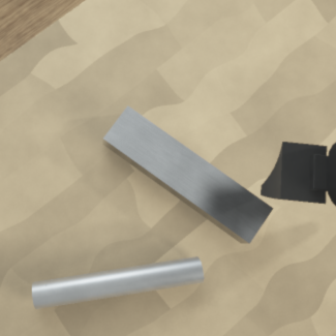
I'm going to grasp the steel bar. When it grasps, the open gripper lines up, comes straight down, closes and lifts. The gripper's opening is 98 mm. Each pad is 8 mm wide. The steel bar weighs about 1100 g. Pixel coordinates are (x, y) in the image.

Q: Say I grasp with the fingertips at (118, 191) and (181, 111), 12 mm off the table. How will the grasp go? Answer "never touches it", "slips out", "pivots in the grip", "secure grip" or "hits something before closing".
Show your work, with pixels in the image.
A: Way in: clear.
The fingers overlap it by 11 mm from their tips.
Width at the pads: 38 mm
Once gripped, the pads press on it head-on.
Weight: about 1100 g
Center of mass: (184, 175), 39 mm horizontally from the middle of where it's gripped
That's more twist than the pads can resist.
Answer: pivots in the grip
